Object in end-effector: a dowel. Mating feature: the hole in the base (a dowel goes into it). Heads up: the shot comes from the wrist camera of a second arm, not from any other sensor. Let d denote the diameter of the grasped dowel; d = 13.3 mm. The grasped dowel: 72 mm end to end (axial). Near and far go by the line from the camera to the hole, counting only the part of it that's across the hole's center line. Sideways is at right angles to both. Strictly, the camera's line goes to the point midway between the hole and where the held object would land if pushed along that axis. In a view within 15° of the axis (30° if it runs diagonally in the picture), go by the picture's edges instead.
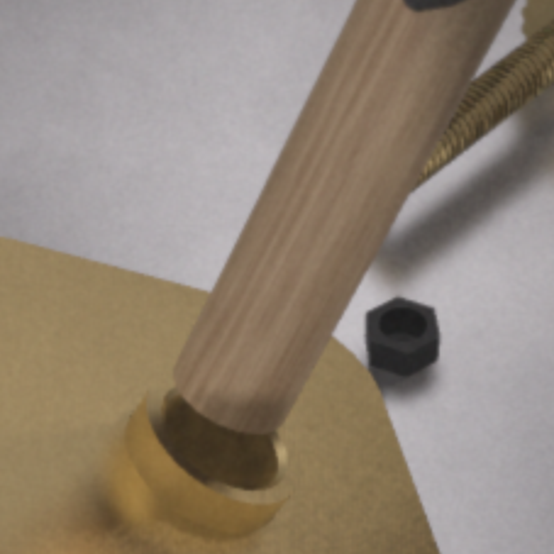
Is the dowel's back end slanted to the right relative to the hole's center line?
no
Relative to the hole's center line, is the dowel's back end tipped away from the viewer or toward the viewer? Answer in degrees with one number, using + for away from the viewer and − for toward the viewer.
+3
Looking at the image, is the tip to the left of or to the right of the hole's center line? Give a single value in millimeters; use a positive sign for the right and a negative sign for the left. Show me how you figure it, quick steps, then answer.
Tip at (229, 392), hole at (225, 435)
Gap along the axis ≈ 5.6 mm
Pushed straight in, it lands at (205, 427)
Its miss has a component of 21.3 px to the left
Scale that way ≈ 9.16 px/mm
Offset = 21.3 / 9.16 = 2.3 mm
Answer: -2.3
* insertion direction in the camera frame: [-0.48, 0.63, 0.61]
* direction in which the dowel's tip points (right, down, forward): [-0.39, 0.72, 0.57]
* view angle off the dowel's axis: 59°
